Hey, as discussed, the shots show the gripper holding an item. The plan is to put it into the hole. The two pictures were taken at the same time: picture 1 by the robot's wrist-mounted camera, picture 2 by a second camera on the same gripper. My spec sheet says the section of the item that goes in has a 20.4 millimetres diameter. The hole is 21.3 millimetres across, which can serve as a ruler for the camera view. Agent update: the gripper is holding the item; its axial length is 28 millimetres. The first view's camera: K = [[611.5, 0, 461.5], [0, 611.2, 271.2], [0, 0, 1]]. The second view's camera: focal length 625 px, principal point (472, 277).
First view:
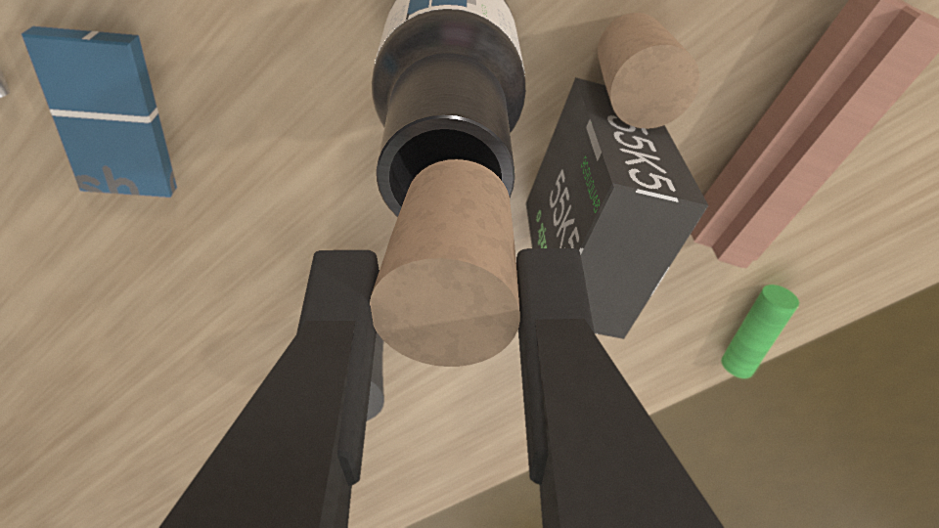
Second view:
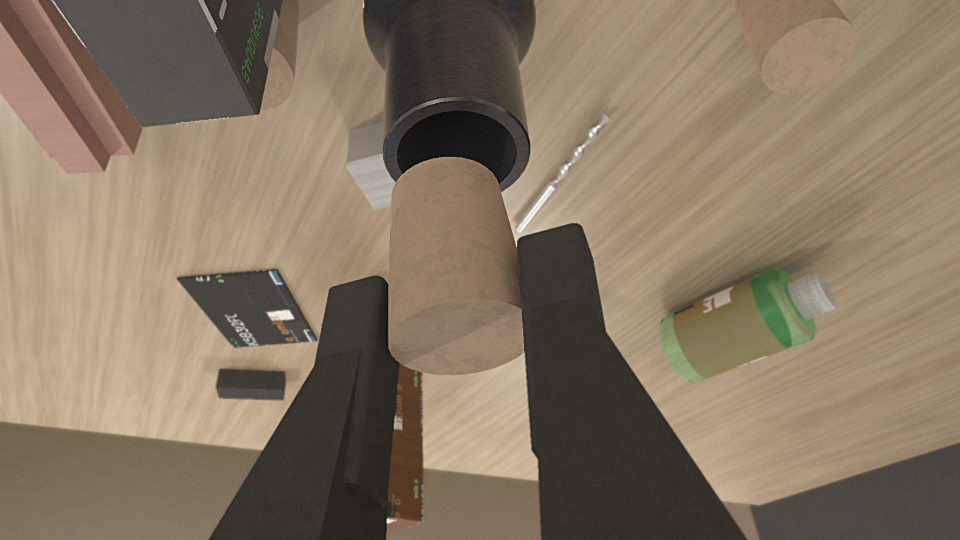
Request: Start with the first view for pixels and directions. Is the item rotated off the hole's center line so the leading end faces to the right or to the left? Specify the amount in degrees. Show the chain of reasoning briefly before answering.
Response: Leading end at (458, 205)
20 mm back along its center line: (449, 278)
If it were straight, that would be at (457, 279)
The difference has a component of 8.6 px to the left
At about 6.53 px/mm, that's 8.6 / 6.53 = 1.3 mm
Its rear end leans asin(1.3 / 20) = 4° that way, so its leading end points to the right
Final answer: right, 4°

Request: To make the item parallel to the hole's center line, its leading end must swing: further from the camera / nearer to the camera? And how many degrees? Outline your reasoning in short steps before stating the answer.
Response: If it were straight, the item would be seen about 34° from end-on
It's seen about 34° from end-on
Its rear end leans 34 - 34 = 0°
Final answer: 0°

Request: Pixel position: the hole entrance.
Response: (445, 180)

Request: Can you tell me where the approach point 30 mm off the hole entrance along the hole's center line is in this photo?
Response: (441, 286)

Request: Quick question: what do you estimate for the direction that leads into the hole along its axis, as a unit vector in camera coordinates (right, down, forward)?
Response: [0.00, -0.65, 0.76]

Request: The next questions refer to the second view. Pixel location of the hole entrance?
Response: (457, 157)

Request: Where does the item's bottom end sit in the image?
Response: (445, 196)

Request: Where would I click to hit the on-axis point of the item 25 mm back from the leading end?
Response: (461, 321)

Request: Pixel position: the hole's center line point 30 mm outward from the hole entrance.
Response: (464, 301)

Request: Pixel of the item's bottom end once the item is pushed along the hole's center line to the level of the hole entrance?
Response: (444, 161)

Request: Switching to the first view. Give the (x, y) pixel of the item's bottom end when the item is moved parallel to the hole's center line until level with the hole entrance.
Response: (458, 180)

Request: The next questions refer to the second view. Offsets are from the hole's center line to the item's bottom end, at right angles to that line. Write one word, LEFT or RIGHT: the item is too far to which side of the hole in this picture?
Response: LEFT

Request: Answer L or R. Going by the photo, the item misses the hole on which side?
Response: L
